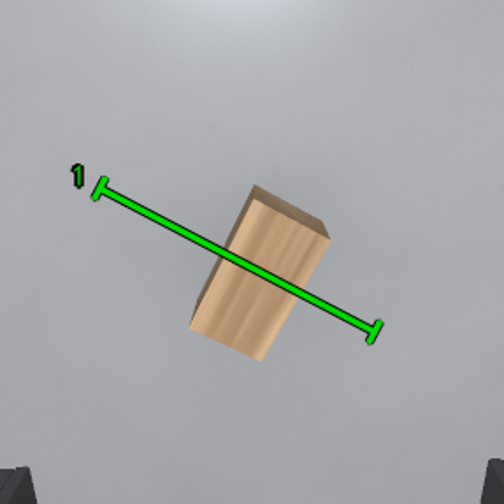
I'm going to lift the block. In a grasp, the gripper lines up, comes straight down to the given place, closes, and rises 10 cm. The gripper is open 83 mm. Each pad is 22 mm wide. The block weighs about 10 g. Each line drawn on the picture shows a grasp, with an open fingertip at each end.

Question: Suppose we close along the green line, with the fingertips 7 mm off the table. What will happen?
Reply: It's held firmly, and lifts cleanly.
